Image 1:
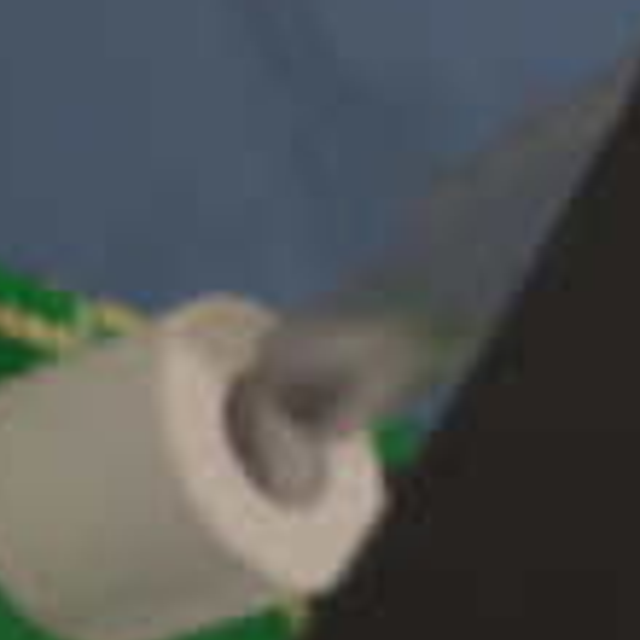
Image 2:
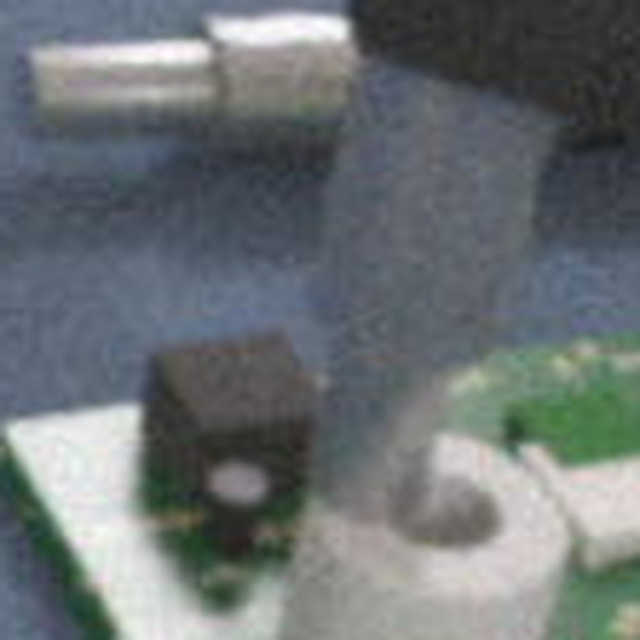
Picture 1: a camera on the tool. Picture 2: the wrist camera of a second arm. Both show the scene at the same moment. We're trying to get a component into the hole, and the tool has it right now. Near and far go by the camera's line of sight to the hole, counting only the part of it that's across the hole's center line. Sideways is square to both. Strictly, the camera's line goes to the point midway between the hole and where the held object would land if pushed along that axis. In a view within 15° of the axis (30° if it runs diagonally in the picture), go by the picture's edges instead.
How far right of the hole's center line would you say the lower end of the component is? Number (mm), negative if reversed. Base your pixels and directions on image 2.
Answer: -5.0
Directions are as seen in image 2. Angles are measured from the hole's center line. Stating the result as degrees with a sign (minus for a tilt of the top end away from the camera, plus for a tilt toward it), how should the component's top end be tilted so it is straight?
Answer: -6°
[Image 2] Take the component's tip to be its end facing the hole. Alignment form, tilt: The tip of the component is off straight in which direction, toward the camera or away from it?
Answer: The tip is off straight by 6° away from the camera.
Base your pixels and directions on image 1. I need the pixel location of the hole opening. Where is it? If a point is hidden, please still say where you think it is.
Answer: (276, 438)
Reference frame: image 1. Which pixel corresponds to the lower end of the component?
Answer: (309, 380)
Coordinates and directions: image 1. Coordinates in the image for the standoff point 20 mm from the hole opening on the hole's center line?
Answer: (568, 318)
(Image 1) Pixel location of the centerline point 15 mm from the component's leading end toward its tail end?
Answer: (498, 270)
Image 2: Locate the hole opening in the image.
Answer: (439, 509)
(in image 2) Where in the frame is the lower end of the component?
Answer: (366, 483)
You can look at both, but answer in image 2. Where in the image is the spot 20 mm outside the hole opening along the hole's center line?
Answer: (502, 258)
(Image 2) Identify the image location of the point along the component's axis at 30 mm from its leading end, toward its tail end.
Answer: (447, 124)
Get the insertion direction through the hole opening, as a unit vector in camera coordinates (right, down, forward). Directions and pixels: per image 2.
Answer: [-0.15, 0.85, 0.51]
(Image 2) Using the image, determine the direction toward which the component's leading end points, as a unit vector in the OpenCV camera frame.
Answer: [-0.12, 0.79, 0.60]
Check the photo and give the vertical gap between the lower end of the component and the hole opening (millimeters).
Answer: 0.5 mm
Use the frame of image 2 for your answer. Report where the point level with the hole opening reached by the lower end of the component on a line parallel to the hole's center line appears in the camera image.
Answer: (364, 489)
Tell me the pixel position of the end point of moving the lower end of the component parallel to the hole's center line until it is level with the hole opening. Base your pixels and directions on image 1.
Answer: (303, 383)
